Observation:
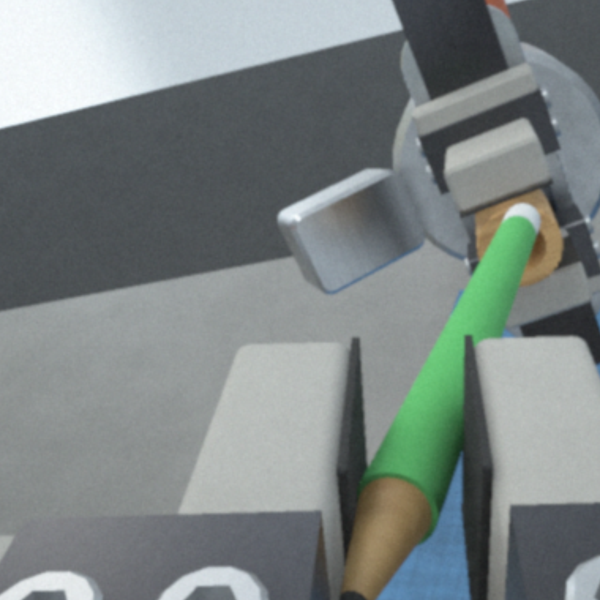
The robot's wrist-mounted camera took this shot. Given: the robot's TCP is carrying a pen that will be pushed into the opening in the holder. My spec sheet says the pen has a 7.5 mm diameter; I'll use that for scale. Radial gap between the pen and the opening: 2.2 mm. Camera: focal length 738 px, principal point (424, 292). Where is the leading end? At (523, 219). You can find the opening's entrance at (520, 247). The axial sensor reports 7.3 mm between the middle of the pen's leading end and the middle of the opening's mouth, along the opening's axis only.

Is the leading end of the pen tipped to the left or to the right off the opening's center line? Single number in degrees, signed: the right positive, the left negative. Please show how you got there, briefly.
Leading end at (523, 219)
50 mm back along its center line: (488, 297)
If it were straight, that would be at (548, 312)
The difference has a component of 54.4 px to the left
At about 6.66 px/mm, that's 54.4 / 6.66 = 8.2 mm
Its rear end leans asin(8.2 / 50) = 9° that way, so its leading end points to the right
So: +9
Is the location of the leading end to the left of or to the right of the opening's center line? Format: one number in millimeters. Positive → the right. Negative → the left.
+2.2
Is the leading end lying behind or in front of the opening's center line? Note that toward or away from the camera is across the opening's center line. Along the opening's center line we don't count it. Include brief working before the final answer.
Leading end at (523, 219), opening at (520, 247)
Gap along the axis ≈ 7.3 mm
Pushed straight in, it lands at (520, 210)
Its miss has a component of 35.8 px toward the viewer
Scale that way ≈ 4.24 px/mm
Offset = 35.8 / 4.24 = 8.4 mm
So: In front
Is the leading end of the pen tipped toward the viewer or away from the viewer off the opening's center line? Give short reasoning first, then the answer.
Leading end at (523, 219)
50 mm back along its center line: (488, 297)
If it were straight, that would be at (548, 312)
The difference has a component of 26.7 px toward the viewer
At about 6.09 px/mm, that's 26.7 / 6.09 = 4.4 mm
Its rear end leans asin(4.4 / 50) = 5° that way, so its leading end points away from the viewer
So: Away
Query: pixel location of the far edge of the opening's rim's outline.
(526, 271)
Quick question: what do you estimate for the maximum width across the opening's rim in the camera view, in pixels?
53
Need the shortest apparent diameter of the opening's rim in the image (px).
49
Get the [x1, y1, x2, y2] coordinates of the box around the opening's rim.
[493, 222, 546, 272]
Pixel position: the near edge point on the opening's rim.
(513, 223)
